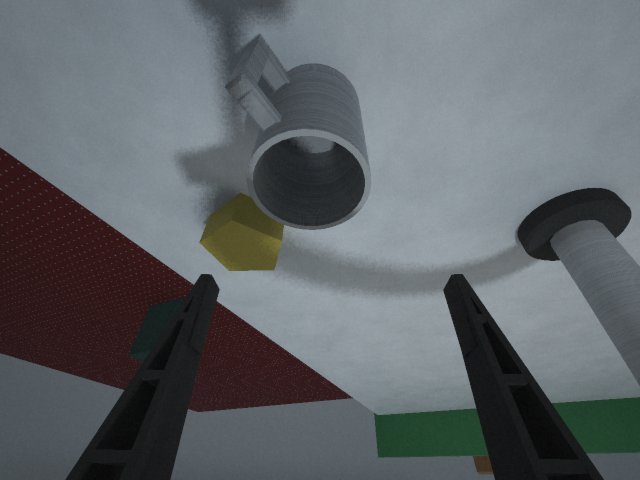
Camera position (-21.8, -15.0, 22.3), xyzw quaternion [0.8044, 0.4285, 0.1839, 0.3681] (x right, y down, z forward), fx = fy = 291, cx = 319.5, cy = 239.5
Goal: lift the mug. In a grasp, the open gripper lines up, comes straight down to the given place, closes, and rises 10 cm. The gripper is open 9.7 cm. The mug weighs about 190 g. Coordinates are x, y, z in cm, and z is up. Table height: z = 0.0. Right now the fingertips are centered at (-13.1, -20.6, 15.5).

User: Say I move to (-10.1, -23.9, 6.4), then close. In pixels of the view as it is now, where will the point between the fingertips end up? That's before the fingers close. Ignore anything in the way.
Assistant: (314, 209)

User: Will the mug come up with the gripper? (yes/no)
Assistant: no

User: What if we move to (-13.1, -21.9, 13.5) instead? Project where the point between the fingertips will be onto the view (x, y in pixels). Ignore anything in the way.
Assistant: (308, 255)

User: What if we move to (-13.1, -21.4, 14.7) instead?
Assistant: (315, 272)

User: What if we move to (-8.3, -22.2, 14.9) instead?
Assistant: (352, 322)

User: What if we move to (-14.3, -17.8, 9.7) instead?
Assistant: (365, 152)

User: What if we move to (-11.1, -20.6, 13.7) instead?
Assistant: (351, 269)

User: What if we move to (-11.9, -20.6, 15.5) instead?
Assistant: (345, 295)

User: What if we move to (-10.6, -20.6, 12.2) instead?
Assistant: (354, 252)

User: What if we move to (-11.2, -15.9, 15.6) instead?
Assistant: (458, 270)
